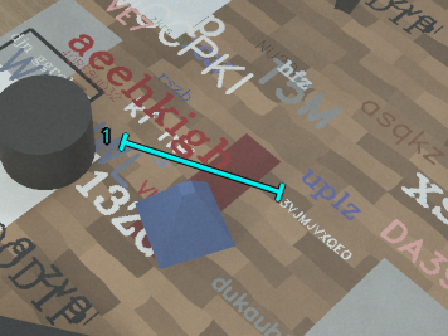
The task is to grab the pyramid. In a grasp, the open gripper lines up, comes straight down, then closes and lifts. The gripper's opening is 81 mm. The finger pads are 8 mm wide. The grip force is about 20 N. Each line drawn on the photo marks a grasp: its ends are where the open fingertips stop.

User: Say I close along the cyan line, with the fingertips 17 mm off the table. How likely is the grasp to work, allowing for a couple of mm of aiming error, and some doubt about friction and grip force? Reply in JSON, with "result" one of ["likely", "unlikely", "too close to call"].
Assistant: {"result": "unlikely"}
